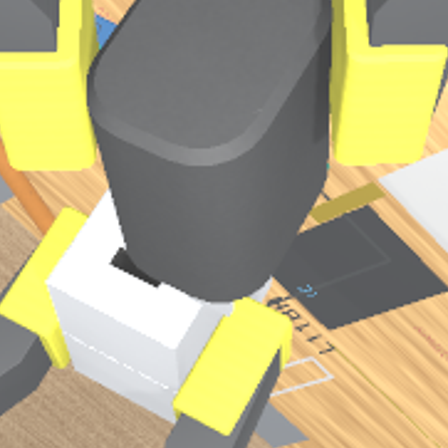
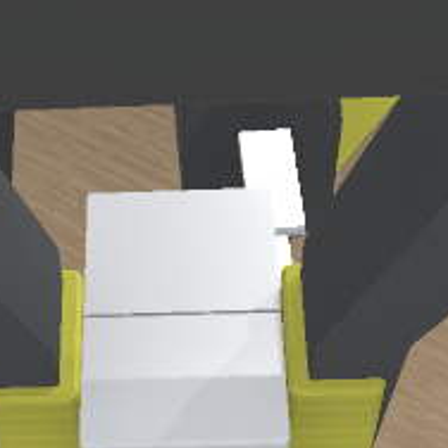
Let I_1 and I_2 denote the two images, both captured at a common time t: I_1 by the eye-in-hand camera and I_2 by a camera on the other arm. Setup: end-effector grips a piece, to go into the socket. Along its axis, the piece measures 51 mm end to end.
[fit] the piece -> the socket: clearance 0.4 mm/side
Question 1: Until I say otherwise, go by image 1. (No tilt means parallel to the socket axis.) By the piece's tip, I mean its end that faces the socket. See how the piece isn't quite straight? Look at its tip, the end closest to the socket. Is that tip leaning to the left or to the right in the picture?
Right
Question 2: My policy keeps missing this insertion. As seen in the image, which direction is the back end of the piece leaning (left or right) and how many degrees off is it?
Left, 2 degrees
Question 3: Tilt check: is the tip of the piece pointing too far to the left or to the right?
right
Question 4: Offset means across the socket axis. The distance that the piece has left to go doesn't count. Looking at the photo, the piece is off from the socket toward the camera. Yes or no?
Yes
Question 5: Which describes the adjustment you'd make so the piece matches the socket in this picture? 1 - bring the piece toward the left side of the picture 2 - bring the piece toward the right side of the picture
1
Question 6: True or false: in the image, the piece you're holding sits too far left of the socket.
False
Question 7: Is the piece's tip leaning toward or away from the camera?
It's leaning toward the camera.
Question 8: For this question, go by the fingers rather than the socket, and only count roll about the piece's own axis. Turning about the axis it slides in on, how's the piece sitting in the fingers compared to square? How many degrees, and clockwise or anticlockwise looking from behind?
30 degrees clockwise
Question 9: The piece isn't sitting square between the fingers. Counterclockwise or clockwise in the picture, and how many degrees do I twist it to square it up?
Counterclockwise, 30°
